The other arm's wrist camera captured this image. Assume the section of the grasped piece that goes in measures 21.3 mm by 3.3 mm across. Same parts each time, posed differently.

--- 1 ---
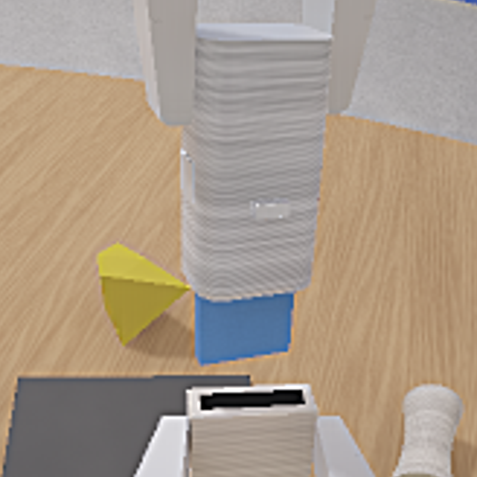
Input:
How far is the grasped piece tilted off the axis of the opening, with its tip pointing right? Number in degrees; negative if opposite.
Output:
0.0
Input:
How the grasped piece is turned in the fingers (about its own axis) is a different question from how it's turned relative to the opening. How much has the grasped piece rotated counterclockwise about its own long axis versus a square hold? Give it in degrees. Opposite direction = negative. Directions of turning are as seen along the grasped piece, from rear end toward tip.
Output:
0.0
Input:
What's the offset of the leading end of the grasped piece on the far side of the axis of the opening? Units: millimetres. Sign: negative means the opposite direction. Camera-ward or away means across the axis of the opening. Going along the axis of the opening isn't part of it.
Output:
+2.7
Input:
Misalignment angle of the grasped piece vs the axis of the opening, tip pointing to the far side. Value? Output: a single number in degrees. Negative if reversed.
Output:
0.0
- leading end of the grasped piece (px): (242, 354)
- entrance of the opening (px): (252, 399)
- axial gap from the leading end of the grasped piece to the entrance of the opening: 10.3 mm

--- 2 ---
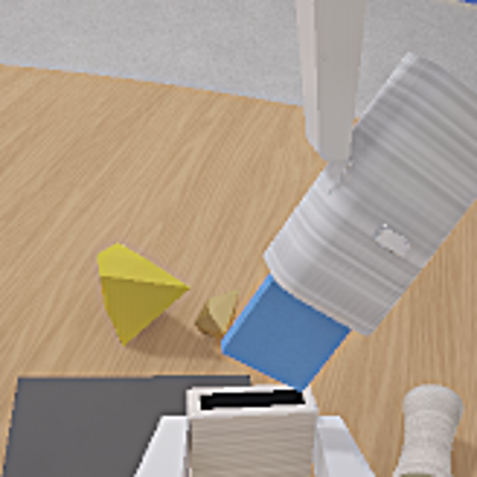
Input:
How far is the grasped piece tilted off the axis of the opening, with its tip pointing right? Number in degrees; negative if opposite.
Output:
-30.8
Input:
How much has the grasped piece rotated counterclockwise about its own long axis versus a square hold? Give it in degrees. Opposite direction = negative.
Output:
+1.1
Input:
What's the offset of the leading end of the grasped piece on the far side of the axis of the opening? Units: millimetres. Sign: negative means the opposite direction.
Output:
-5.0
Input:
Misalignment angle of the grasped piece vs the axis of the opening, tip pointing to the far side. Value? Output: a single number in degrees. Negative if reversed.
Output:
-10.5
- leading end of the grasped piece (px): (261, 369)
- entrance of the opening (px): (252, 399)
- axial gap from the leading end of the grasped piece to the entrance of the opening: 12.0 mm

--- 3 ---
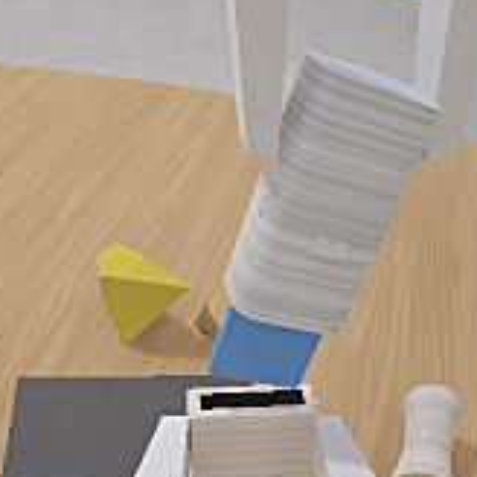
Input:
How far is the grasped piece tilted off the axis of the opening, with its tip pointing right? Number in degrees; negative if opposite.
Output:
-15.9
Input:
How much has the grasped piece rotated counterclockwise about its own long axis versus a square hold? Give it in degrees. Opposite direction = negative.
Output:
+0.9
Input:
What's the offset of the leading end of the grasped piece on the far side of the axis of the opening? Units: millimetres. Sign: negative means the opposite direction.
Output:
+0.6
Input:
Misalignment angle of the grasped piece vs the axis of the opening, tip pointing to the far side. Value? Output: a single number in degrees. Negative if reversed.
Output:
-1.8
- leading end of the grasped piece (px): (252, 378)
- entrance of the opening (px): (252, 399)
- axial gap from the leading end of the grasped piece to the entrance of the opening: 5.5 mm

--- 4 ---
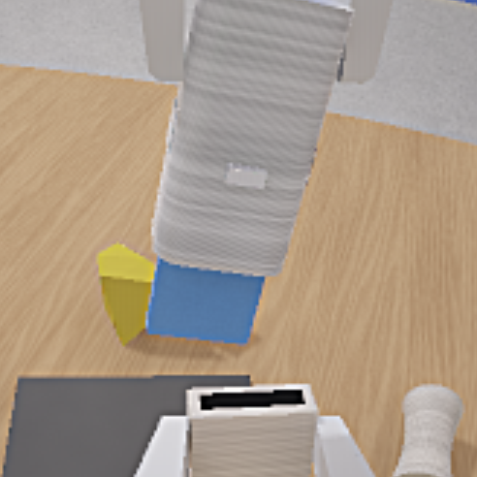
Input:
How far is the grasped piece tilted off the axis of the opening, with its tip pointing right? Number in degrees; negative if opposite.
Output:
-10.4
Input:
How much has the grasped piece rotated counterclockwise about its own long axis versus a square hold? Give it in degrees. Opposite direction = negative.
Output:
0.0
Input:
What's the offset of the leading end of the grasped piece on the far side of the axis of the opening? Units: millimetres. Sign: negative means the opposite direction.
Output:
-4.8
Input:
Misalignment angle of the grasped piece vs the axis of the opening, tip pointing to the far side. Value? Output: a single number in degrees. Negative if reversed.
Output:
-0.8
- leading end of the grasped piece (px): (196, 335)
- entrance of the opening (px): (252, 399)
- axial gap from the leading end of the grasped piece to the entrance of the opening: 20.0 mm
